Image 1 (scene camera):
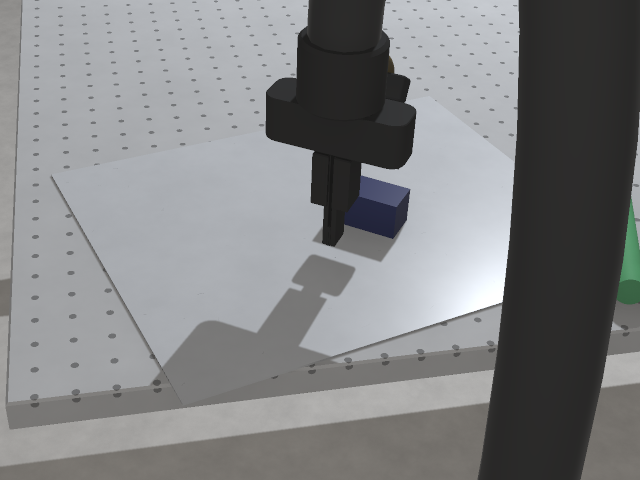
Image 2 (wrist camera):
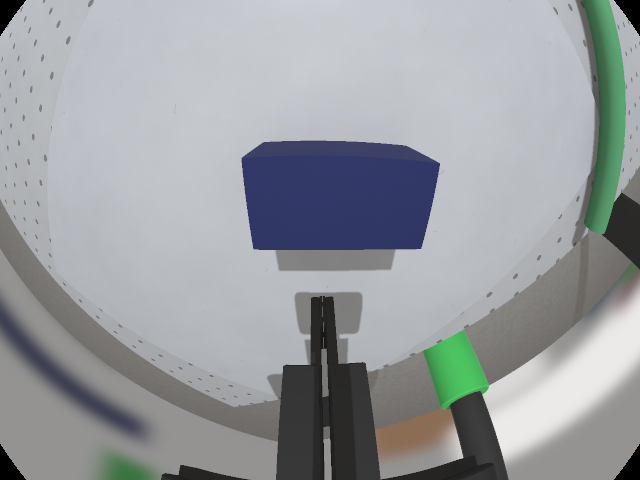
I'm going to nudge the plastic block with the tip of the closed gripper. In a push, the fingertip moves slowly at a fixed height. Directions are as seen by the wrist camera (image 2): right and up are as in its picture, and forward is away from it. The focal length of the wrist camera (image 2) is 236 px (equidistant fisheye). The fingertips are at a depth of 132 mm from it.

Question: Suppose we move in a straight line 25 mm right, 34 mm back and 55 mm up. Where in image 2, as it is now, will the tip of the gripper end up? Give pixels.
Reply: (382, 202)

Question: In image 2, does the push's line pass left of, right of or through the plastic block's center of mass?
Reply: Right of it

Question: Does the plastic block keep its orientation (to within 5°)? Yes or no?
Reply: No
